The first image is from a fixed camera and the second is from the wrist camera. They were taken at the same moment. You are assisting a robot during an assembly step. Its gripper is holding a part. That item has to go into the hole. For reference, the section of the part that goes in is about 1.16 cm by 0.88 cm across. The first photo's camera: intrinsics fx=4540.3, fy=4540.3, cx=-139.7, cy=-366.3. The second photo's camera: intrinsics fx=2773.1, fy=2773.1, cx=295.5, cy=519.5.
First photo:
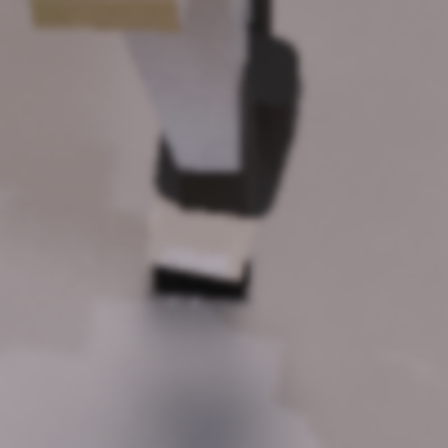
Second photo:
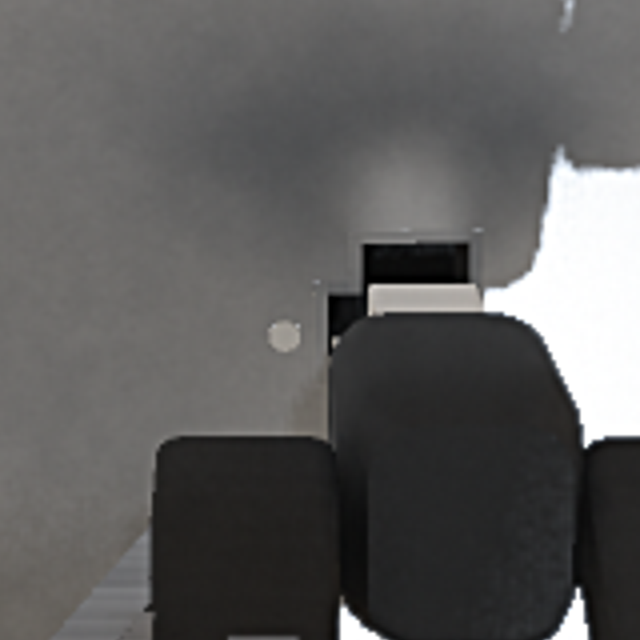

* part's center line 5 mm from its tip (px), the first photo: [201, 225]
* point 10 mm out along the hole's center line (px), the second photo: [424, 387]
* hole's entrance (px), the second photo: [416, 330]
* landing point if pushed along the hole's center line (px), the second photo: [416, 346]
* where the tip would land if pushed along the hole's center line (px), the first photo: [192, 275]
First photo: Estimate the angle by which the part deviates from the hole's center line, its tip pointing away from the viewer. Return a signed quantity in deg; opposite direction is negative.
1
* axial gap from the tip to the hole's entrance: 5.0 mm
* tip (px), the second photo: [420, 374]
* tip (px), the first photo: [194, 250]
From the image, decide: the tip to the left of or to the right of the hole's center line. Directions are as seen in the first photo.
left
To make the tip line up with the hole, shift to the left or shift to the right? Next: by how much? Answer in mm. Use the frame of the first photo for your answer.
right, 1.1 mm
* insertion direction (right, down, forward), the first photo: [0.01, 0.73, 0.69]
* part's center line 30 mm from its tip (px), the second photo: [460, 508]
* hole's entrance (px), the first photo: [201, 276]
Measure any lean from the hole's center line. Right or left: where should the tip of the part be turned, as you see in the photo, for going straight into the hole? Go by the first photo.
right
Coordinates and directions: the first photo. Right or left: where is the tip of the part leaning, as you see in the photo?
left
